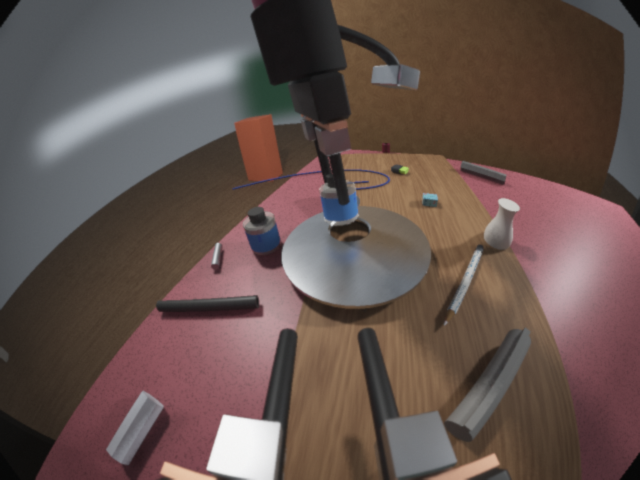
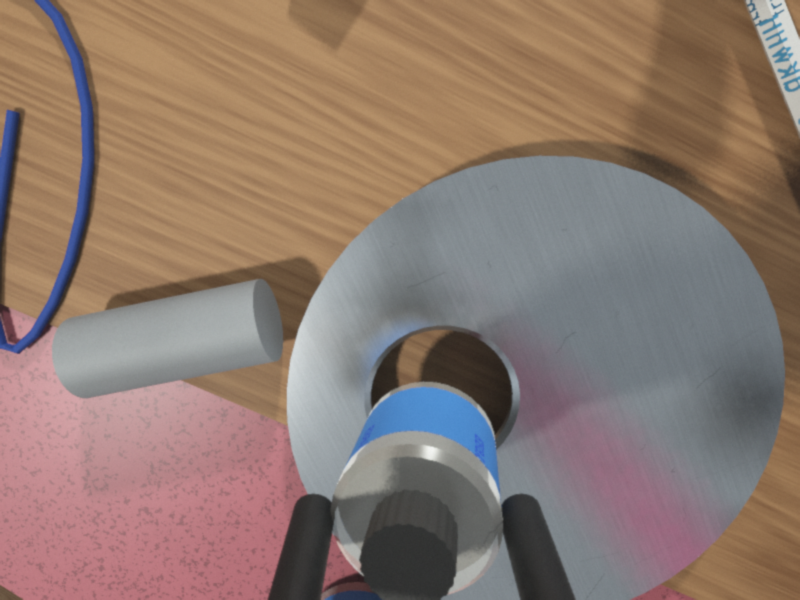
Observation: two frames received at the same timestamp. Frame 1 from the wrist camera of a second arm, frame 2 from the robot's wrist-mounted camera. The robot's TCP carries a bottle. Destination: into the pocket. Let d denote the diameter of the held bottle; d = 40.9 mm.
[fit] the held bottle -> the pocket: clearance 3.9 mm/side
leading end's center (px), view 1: (341, 218)
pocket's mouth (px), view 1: (349, 228)
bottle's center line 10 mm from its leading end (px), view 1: (340, 210)
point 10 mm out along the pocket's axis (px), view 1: (349, 221)
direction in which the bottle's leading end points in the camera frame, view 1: [0.16, 0.85, 0.50]
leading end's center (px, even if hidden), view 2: (428, 440)
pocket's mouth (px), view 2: (442, 400)
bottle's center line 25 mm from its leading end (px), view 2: (421, 486)
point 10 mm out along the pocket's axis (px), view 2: (444, 413)
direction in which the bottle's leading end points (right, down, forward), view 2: [0.14, -0.21, 0.97]
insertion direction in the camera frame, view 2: [0.00, -0.20, 0.98]
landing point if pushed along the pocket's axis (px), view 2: (426, 421)
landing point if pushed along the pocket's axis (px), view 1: (342, 227)

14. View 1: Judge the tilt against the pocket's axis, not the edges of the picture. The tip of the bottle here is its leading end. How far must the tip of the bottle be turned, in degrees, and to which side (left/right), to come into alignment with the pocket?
3 degrees, left

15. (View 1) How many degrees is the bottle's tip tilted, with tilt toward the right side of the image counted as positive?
3°

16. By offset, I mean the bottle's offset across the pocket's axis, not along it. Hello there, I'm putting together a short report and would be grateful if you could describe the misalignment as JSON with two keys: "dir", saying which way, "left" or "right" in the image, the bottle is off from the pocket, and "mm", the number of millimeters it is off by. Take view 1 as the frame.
{"dir": "left", "mm": 9}

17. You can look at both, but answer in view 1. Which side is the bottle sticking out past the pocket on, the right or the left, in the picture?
left

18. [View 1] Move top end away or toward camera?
toward

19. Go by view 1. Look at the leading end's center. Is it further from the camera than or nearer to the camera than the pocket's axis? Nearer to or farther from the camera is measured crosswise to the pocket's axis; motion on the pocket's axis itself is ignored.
further
